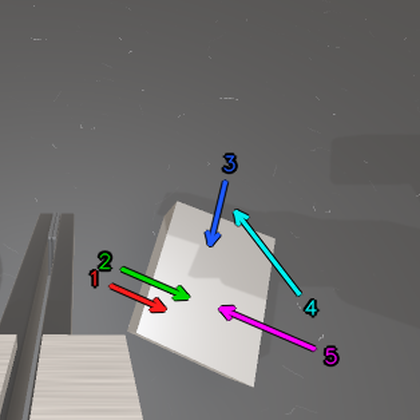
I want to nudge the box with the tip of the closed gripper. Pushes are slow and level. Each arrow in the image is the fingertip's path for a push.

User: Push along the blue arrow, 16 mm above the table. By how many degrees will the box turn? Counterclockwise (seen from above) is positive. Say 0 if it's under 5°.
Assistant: 0
